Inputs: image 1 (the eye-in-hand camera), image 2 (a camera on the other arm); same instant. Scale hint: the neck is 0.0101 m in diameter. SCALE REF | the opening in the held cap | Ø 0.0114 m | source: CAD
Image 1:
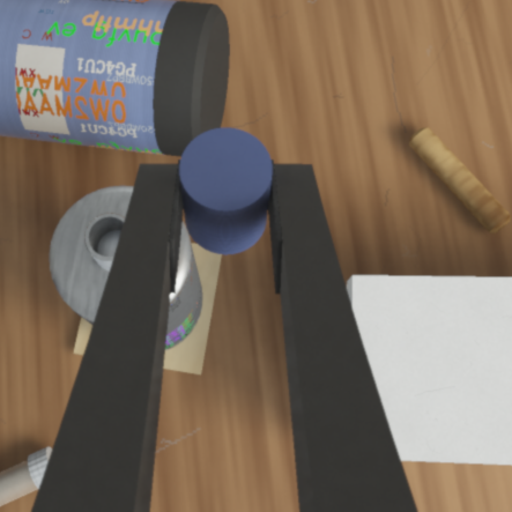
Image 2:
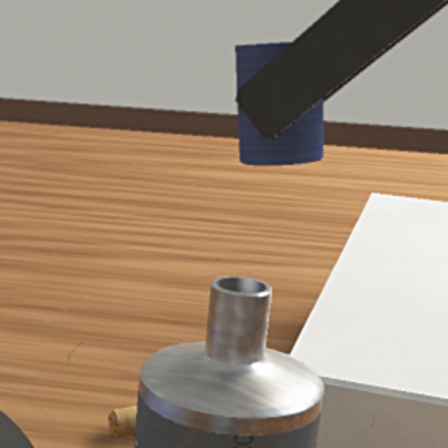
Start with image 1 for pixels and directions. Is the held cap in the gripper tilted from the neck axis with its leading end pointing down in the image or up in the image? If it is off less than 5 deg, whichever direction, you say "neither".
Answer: Down
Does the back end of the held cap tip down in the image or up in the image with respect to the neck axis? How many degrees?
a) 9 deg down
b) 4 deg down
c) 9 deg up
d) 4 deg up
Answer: c
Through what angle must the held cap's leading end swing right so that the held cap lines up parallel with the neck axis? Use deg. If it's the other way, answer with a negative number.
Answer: 1
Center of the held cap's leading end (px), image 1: (225, 216)
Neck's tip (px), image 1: (109, 236)
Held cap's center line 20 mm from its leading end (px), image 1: (225, 168)
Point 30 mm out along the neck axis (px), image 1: (82, 196)
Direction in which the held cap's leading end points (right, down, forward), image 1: [0.00, 0.45, 0.89]
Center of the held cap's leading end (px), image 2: (281, 160)
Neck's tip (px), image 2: (241, 285)
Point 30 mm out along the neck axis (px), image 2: (262, 96)
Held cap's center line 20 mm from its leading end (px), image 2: (278, 42)
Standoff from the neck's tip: 16.7 mm
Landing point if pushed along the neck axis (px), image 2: (270, 250)
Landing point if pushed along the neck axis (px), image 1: (227, 237)
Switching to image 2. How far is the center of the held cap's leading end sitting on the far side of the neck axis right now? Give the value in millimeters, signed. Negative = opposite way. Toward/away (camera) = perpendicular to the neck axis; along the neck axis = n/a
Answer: 23.6
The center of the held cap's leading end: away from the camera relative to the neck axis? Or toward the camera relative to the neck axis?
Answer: Away
